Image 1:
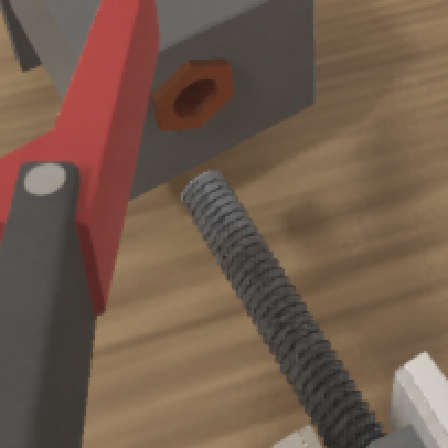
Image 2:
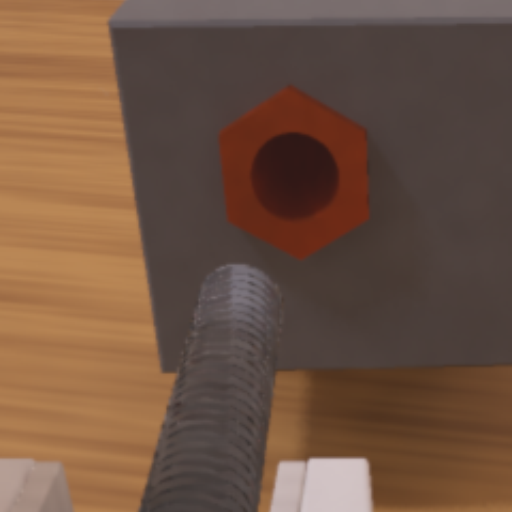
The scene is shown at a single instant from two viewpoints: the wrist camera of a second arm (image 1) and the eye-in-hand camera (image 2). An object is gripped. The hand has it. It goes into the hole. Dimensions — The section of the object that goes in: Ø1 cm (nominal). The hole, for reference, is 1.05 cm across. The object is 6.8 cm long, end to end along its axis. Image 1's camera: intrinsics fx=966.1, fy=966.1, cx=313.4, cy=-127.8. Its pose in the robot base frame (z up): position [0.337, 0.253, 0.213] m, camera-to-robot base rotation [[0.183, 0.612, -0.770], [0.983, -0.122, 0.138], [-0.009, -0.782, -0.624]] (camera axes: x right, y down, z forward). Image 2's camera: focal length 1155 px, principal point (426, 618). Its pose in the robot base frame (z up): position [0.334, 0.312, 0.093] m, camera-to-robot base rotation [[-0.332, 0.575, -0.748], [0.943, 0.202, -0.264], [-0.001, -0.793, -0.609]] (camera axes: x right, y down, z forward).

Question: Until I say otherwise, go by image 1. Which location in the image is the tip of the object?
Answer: (201, 187)
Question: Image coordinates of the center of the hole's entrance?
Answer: (196, 98)
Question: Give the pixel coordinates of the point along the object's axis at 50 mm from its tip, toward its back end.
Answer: (337, 409)
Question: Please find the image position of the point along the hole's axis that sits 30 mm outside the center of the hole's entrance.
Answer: (269, 206)
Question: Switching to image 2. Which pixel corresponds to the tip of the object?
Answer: (241, 303)
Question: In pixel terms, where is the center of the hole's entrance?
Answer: (295, 178)
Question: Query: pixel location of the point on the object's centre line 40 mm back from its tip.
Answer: (203, 491)
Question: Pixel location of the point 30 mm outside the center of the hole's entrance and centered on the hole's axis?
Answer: (282, 272)
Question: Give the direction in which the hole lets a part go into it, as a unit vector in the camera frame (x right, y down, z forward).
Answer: [-0.05, -0.61, 0.79]
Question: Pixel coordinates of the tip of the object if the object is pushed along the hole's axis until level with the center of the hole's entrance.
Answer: (249, 262)
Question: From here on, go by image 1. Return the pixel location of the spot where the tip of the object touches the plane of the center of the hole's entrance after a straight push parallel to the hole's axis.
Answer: (173, 142)
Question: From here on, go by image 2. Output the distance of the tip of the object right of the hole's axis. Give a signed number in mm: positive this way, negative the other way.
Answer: -4
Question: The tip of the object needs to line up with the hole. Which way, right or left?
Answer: right
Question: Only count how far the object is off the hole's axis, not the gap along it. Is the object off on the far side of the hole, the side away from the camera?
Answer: Yes
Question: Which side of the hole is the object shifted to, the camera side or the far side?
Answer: The far side, 11 mm.
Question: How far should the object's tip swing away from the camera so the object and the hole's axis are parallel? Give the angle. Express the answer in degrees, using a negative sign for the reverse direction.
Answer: +1
